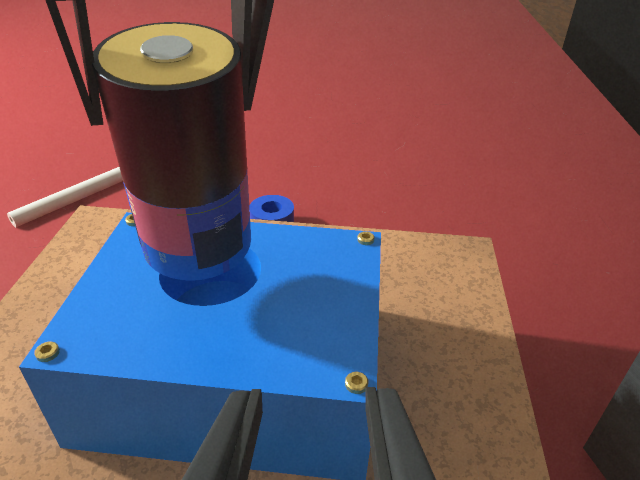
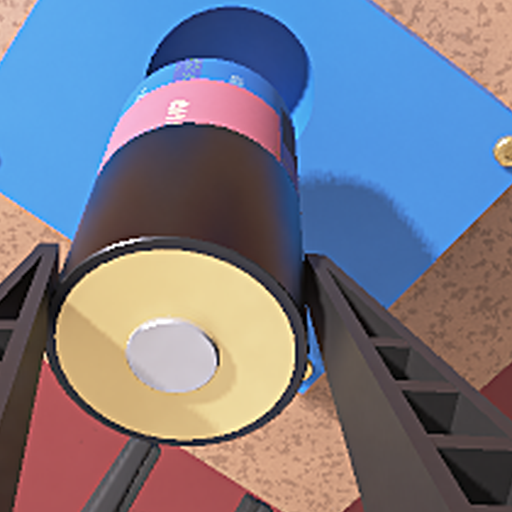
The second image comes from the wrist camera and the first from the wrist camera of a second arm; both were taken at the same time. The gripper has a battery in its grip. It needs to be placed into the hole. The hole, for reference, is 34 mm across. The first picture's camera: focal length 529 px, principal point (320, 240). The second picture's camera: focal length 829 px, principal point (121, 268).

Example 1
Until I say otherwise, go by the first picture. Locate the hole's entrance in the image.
(210, 270)
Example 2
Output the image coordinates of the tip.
(197, 240)
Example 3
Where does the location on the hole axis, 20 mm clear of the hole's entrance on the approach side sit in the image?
(203, 222)
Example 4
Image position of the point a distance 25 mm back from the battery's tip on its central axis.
(187, 176)
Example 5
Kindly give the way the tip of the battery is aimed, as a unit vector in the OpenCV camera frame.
[-0.05, 0.70, 0.71]
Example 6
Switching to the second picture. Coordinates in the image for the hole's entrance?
(228, 94)
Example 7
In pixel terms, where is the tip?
(204, 144)
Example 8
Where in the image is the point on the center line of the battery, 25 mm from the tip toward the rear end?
(194, 210)
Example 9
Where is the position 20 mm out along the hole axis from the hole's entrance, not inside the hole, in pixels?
(227, 121)
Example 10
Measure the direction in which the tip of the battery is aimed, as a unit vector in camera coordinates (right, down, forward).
[0.15, -0.54, 0.83]
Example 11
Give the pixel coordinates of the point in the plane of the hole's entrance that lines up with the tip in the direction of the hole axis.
(206, 118)
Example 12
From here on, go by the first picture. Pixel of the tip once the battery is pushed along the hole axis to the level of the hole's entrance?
(204, 282)
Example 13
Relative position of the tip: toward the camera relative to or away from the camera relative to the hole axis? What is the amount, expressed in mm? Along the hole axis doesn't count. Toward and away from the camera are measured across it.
Toward, 5.9 mm
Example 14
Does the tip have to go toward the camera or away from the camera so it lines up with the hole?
Away
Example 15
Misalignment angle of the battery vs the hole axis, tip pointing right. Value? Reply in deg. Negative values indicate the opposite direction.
0.0
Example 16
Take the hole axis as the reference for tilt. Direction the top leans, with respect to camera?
Toward the camera.
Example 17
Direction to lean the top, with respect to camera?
Away from the camera.
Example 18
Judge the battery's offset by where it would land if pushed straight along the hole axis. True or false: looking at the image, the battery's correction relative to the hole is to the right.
True
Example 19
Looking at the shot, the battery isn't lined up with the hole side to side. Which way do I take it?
Right
